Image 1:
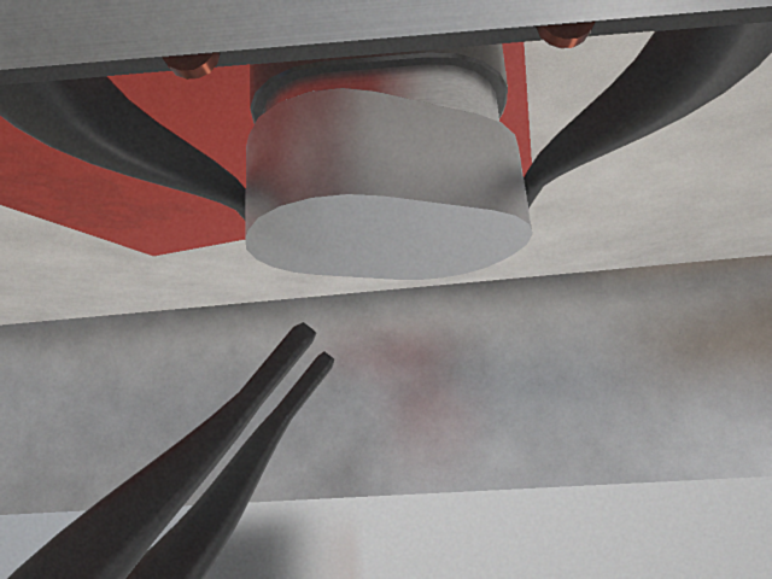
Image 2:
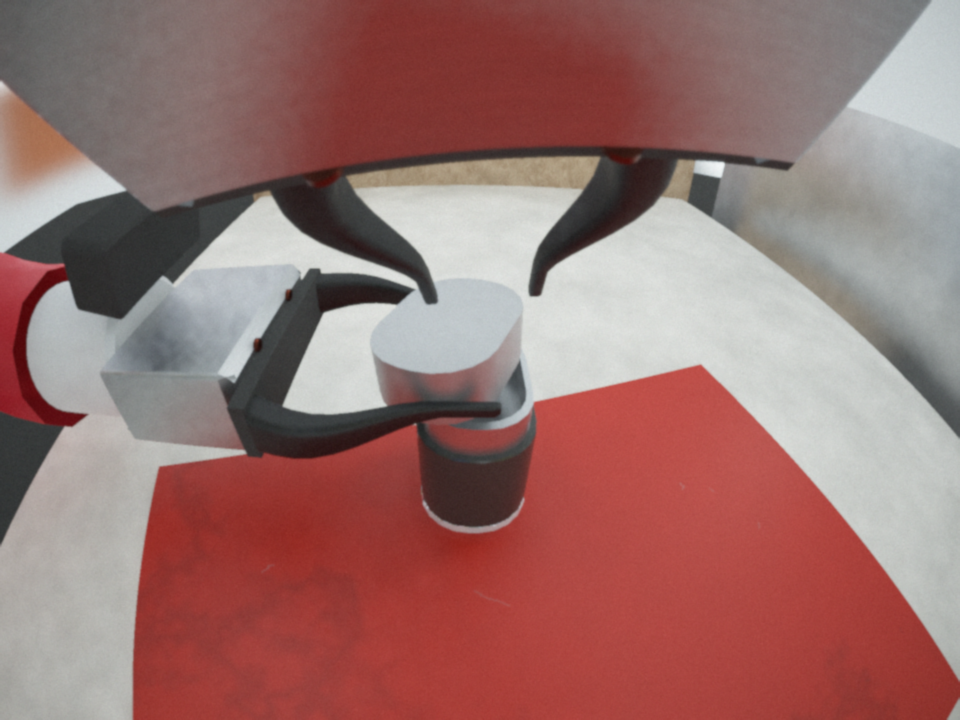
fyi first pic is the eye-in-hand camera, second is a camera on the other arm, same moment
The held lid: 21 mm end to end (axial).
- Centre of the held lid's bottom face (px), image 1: (385, 161)
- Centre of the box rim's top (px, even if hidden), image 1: (383, 166)
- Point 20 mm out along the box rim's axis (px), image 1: (389, 243)
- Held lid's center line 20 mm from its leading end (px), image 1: (392, 242)
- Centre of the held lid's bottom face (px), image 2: (453, 366)
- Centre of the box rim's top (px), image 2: (476, 374)
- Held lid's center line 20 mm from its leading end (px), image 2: (450, 320)
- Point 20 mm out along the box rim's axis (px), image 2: (479, 329)
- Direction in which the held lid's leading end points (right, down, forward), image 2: [0.02, 0.80, 0.60]
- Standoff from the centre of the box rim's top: 3 mm
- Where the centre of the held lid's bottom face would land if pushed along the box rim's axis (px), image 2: (453, 372)
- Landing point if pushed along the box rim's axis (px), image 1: (384, 148)

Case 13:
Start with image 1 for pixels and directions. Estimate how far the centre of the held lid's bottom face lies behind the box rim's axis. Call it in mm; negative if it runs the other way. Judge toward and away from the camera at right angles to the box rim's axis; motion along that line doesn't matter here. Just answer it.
-9

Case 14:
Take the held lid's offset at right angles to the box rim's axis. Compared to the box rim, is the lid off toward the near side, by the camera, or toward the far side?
Toward the near side, 9 mm.

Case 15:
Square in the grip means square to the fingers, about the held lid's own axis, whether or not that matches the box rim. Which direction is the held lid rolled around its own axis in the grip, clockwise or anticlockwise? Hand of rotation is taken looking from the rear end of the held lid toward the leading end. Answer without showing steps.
Clockwise

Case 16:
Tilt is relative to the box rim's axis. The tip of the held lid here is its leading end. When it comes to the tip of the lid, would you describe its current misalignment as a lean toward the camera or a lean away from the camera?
Away

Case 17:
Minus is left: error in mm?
1 mm

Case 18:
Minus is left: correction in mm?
-1 mm

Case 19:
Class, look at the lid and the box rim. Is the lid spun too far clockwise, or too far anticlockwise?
clockwise

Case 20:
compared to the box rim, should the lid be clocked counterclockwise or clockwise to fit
counterclockwise
